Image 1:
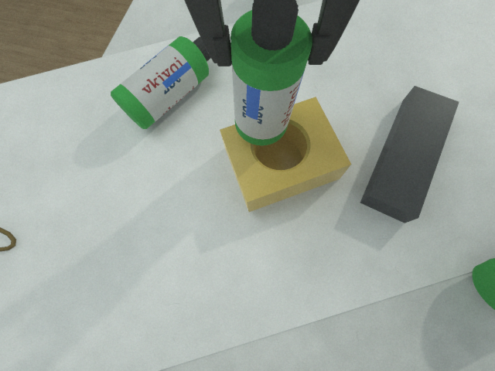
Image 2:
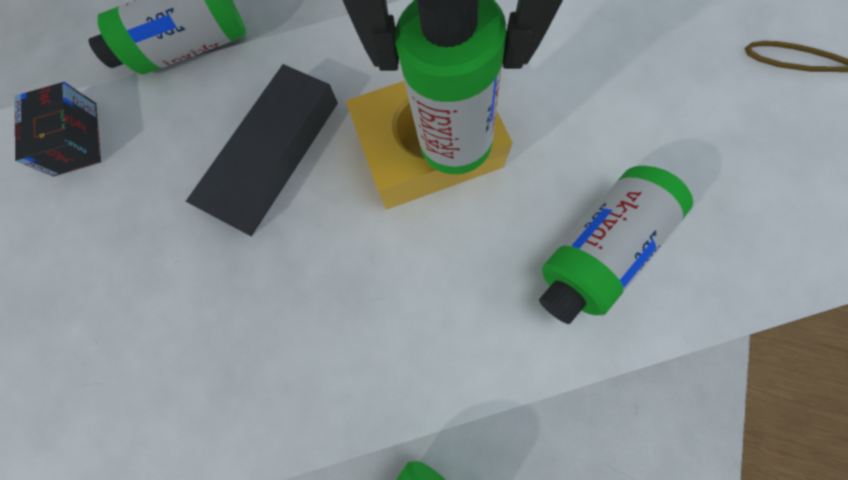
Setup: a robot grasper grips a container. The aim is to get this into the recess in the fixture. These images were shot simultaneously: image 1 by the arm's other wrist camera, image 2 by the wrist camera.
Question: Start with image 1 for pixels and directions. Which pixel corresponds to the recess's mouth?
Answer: x=280, y=144

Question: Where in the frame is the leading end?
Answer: x=260, y=123

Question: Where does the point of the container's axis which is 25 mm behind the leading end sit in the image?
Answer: x=263, y=100

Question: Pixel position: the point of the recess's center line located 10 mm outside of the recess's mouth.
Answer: x=281, y=136

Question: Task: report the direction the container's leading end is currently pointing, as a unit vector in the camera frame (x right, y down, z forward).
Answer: [-0.03, 0.29, 0.96]

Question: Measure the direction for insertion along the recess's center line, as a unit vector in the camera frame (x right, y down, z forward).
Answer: [0.04, 0.30, 0.95]

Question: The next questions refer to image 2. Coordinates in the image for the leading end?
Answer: x=456, y=144

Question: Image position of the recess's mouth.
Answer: x=430, y=124

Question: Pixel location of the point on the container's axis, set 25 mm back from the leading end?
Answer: x=454, y=113

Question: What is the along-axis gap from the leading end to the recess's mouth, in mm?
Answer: 3.7

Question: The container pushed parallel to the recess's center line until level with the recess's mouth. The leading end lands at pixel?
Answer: x=456, y=147

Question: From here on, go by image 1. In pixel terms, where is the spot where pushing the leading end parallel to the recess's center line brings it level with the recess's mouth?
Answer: x=261, y=126

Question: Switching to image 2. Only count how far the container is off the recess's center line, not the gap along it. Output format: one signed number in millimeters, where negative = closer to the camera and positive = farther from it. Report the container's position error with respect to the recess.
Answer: -13.6

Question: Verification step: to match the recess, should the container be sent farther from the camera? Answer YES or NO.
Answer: YES

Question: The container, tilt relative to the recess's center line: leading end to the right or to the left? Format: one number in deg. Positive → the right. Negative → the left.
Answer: +4

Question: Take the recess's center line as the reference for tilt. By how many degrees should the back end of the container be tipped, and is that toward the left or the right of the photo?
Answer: 4°, toward the right.

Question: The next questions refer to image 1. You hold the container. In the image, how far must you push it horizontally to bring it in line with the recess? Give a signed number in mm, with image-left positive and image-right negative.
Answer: -13.8 mm

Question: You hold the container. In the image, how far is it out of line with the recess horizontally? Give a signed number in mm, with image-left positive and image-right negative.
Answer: +13.8 mm
